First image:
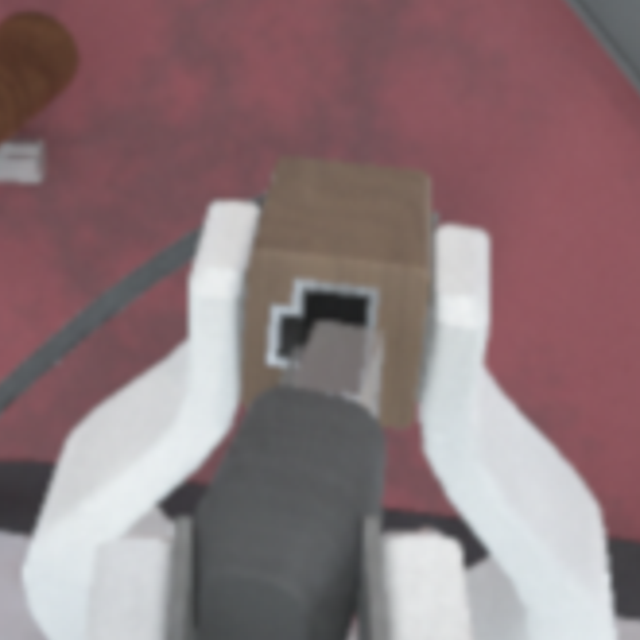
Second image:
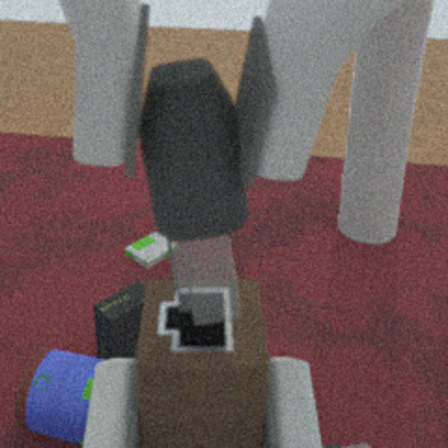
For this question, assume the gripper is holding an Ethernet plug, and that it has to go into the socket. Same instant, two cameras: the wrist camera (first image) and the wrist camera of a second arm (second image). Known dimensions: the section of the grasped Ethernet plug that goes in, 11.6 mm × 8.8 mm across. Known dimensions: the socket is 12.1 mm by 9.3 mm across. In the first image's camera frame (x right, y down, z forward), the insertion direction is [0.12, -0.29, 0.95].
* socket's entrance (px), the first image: (331, 342)
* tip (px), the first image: (348, 375)
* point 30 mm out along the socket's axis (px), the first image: (302, 544)
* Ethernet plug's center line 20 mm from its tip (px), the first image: (301, 501)
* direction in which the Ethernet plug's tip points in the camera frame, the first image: [0.25, -0.26, 0.93]
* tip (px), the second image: (216, 296)
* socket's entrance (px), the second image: (202, 317)
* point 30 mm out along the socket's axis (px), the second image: (202, 140)
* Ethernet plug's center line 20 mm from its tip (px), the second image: (197, 178)
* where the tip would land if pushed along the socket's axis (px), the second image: (215, 321)
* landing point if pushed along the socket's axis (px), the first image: (351, 350)
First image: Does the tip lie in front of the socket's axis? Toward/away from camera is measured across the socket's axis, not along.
no
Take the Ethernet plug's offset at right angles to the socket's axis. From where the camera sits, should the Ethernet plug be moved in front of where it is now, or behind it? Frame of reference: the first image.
in front
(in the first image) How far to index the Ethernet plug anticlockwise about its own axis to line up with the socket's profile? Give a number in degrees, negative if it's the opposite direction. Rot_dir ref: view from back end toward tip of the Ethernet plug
-2
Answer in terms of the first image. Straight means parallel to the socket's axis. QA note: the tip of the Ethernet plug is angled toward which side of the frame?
Right
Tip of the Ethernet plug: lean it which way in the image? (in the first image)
Left
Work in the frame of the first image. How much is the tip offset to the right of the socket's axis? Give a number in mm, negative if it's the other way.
2
